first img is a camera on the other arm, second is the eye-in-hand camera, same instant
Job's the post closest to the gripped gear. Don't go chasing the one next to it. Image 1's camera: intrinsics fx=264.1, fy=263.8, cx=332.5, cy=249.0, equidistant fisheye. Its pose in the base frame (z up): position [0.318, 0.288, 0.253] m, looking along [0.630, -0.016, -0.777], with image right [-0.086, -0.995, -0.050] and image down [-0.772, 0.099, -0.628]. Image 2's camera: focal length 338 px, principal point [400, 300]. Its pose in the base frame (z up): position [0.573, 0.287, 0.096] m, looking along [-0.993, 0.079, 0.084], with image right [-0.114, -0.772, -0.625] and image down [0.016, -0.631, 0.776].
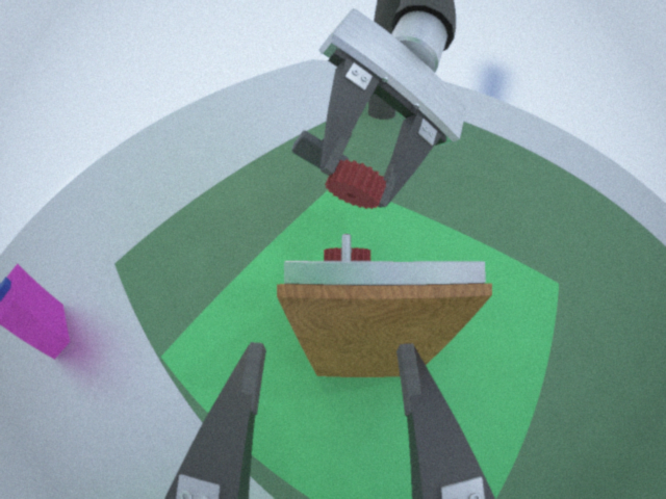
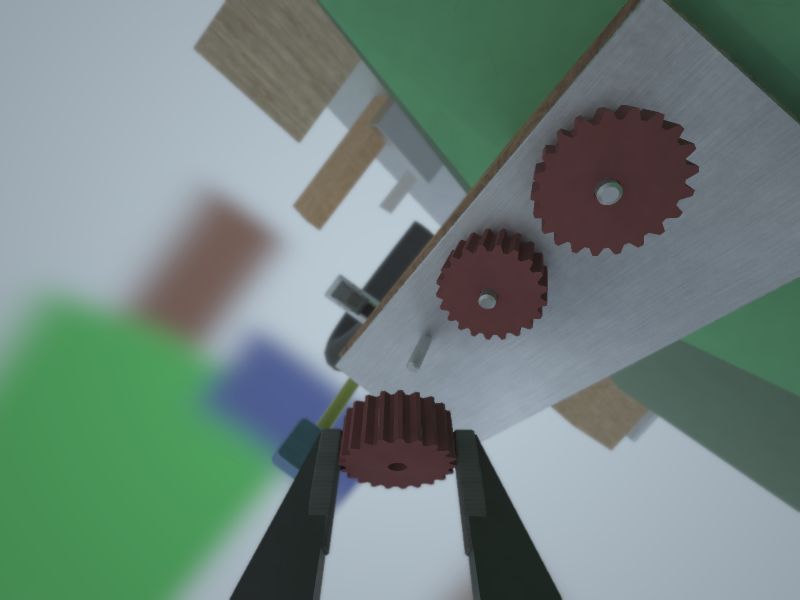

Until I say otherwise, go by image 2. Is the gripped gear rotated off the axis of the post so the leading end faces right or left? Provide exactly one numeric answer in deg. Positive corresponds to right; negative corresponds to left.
-21.7
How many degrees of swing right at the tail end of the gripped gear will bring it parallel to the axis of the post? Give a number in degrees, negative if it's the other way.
-21.7
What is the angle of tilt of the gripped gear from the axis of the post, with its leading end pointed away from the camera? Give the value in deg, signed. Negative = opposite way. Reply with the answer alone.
-3.7
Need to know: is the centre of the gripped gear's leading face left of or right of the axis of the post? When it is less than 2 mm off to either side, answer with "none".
right
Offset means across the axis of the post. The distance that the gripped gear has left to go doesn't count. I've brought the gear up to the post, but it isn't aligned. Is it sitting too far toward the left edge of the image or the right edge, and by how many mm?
The right edge, 3.5 mm
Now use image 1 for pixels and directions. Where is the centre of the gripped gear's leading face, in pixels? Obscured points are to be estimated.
[351, 195]
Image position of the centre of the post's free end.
[346, 234]
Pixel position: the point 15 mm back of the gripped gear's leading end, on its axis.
[359, 176]
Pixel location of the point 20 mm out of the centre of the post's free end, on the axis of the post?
[346, 204]
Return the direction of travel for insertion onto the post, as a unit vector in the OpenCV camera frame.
[-0.01, 0.99, -0.11]
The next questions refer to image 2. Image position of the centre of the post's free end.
[411, 368]
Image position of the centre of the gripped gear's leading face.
[398, 420]
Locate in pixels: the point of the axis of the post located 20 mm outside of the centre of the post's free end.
[395, 404]
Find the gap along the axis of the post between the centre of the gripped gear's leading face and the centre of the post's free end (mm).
26.3 mm
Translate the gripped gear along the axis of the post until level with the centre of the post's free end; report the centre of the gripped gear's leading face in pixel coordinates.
[419, 371]
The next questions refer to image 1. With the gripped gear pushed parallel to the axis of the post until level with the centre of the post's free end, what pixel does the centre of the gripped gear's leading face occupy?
[351, 234]
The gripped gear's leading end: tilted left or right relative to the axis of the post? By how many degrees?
left, 21.8°
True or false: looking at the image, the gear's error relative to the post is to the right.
True
